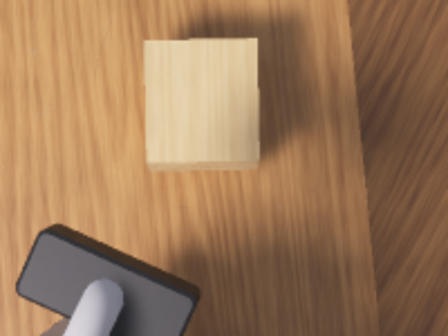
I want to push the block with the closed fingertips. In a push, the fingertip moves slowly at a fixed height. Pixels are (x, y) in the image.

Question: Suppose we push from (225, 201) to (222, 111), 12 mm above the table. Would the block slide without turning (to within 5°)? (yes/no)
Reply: no
